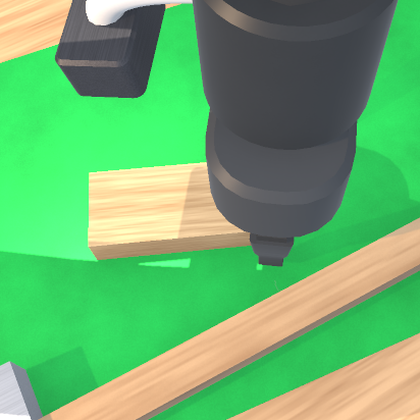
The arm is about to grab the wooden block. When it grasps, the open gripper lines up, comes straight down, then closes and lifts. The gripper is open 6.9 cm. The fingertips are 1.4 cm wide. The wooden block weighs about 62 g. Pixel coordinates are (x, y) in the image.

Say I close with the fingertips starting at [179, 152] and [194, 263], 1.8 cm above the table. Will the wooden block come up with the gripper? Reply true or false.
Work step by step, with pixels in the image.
Way in: clear.
The fingers overlap it by 0.4 cm from their tips.
Width at the pads: 4.4 cm
Once gripped, the pads press on it head-on.
Weight: about 62 g
Center of mass: [184, 208], 0.2 cm horizontally from the middle of where it's gripped
The pads can hold that.
Answer: true
